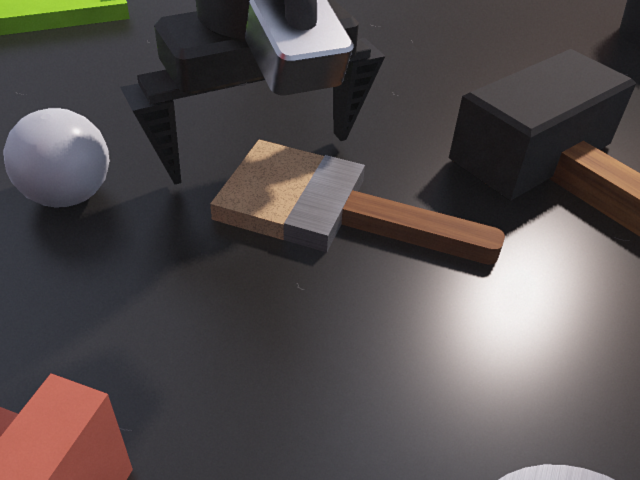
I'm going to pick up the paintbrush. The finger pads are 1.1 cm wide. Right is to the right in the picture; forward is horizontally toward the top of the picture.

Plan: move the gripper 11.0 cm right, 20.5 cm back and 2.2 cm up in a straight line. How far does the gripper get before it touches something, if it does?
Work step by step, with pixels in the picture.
Path of the gripper's tip: [261, 156] to [510, 437]
Height above the table: 0.7 cm to 2.9 cm
Nothing is in the way.
Answer: All the way
